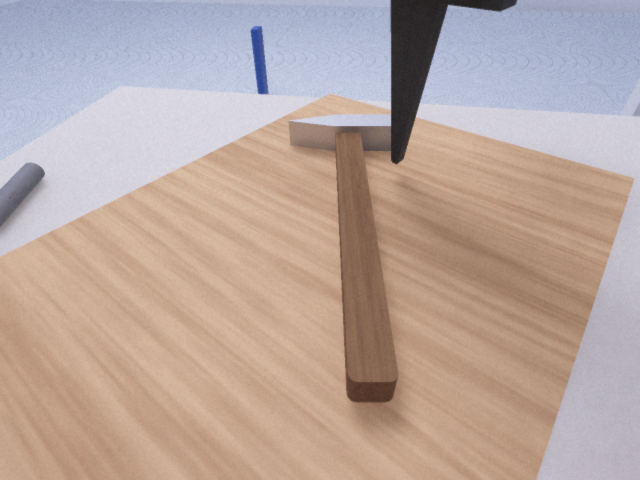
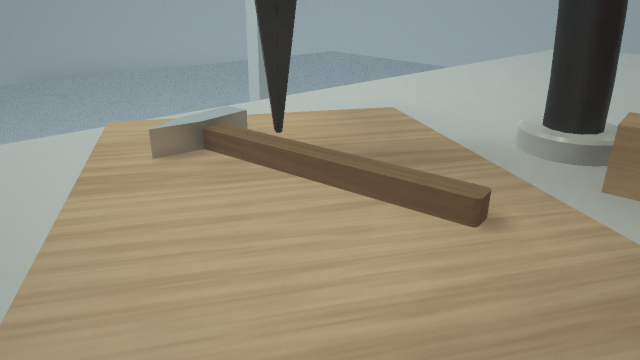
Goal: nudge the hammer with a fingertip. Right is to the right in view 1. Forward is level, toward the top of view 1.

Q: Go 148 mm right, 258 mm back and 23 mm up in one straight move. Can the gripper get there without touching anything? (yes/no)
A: yes
